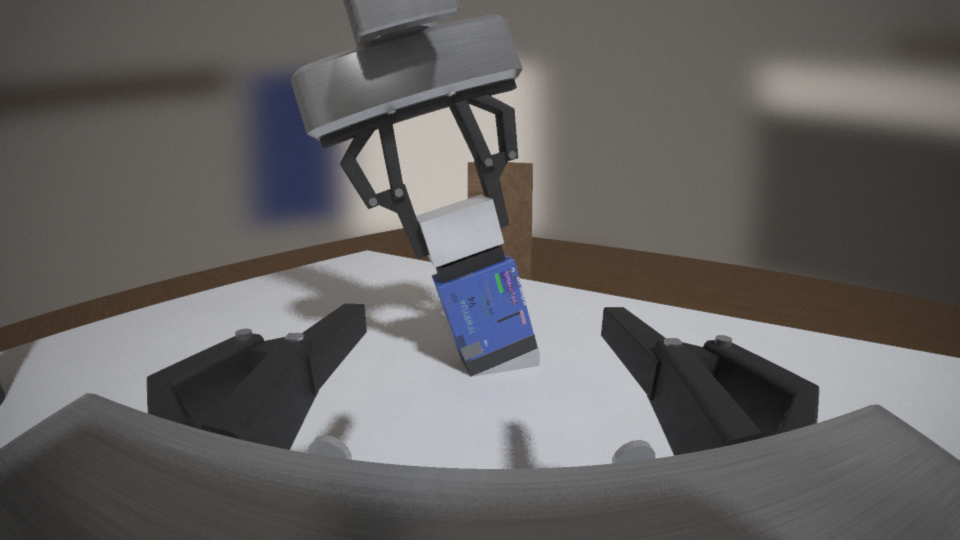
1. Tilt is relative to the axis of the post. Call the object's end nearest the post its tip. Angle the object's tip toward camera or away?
toward
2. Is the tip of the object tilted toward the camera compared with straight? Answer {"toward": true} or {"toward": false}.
{"toward": false}
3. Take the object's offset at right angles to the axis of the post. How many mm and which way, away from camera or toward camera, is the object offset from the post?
5.0 mm away from the camera.
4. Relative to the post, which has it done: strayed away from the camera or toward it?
away
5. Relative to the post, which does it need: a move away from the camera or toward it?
toward
